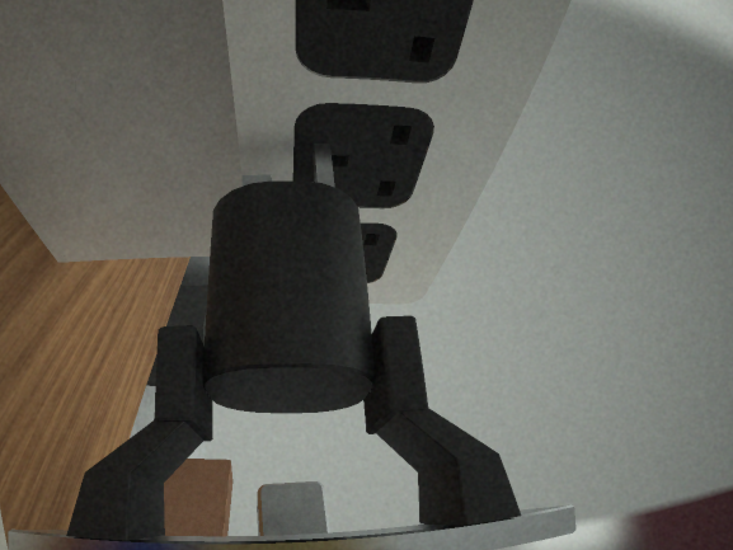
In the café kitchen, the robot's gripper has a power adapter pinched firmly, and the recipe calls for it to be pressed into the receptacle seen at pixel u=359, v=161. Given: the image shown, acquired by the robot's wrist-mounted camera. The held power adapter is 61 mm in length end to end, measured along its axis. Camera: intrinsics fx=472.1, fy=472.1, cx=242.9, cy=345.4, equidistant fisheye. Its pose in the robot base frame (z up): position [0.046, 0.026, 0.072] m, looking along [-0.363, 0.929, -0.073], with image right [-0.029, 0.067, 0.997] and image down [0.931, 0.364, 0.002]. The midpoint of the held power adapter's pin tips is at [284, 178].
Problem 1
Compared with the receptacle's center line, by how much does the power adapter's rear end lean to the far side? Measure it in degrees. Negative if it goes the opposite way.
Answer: 0
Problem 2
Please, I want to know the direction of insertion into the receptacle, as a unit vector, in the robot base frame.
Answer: [-1.00, 0.00, 0.00]
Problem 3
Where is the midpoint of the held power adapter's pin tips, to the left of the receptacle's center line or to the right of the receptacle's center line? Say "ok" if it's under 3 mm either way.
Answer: Left
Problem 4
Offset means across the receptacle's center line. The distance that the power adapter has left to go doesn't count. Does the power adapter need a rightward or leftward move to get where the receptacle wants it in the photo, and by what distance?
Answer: Rightward, 21 mm
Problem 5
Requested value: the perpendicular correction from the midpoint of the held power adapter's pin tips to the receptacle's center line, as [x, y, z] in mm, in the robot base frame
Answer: [0.0, -4.5, 20.6]
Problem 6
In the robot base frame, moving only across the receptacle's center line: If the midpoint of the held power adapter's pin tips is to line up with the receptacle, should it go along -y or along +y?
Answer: -y
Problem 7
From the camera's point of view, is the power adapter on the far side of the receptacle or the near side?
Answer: The far side
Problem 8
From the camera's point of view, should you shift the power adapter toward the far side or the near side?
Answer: The near side
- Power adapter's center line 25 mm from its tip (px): [286, 253]
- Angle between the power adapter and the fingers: 3 deg
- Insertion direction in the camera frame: [0.03, -0.93, 0.36]
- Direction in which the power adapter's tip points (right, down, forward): [0.02, -0.93, 0.36]
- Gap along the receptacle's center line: 2 mm
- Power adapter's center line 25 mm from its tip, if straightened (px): [286, 253]
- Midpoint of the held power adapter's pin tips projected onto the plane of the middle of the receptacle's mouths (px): [284, 171]
